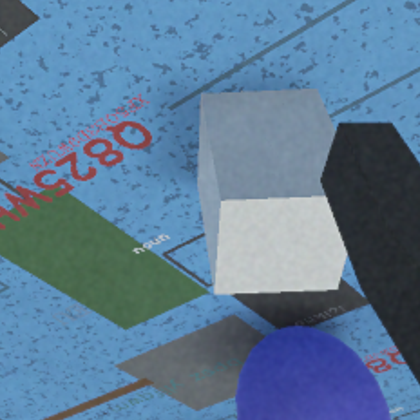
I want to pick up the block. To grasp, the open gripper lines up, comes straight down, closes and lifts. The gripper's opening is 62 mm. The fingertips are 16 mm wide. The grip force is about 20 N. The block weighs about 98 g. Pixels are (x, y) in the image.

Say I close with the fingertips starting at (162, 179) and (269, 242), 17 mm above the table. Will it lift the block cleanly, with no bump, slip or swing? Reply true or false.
false
